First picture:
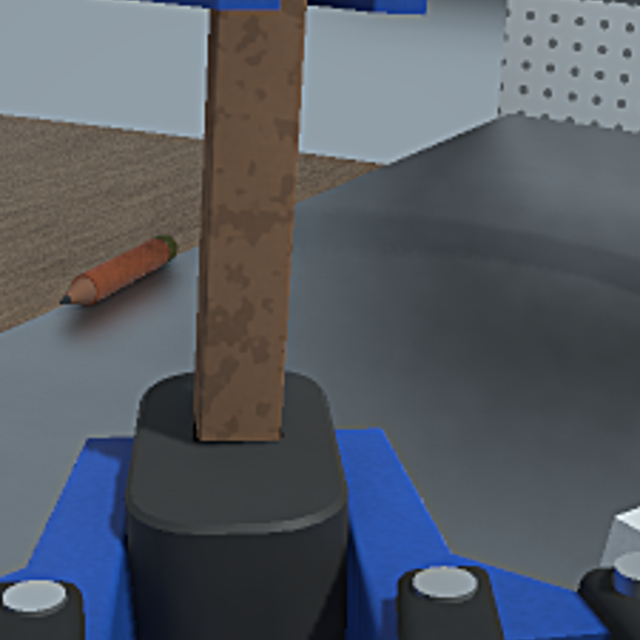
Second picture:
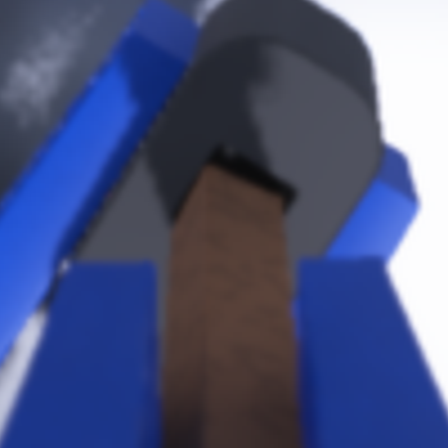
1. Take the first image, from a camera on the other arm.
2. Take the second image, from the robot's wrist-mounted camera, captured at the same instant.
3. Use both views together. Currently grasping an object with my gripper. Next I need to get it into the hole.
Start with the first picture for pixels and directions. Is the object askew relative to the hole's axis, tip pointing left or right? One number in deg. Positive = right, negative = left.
-4
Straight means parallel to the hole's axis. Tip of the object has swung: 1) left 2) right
1
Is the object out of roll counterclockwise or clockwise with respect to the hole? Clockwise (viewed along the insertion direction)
Counterclockwise
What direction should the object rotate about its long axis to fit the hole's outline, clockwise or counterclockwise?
Clockwise
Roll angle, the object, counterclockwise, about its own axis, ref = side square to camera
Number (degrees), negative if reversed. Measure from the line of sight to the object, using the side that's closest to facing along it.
7
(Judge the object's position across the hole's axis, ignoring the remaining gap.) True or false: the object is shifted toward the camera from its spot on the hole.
True
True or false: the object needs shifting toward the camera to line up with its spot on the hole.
False
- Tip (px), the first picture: [235, 424]
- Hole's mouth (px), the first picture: [236, 423]
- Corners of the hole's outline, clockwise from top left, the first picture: [192, 407], [278, 404], [283, 440], [190, 443]
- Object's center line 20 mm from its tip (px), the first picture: [246, 215]
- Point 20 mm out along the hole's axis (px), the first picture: [229, 216]
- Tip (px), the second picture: [226, 218]
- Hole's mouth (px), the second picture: [235, 205]
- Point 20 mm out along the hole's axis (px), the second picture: [221, 282]
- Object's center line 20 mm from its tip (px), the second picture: [227, 308]
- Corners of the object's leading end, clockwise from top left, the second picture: [206, 164], [283, 200], [245, 271], [169, 236]
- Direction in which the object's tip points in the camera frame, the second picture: [-0.01, -0.22, 0.97]
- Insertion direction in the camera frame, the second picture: [0.05, -0.18, 0.98]
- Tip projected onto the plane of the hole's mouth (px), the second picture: [226, 216]
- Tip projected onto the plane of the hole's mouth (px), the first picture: [235, 428]
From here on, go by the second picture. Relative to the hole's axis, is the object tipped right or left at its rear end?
Right
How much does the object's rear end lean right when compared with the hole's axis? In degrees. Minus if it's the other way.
4
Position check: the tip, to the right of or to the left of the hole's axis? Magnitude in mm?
0.6 mm left
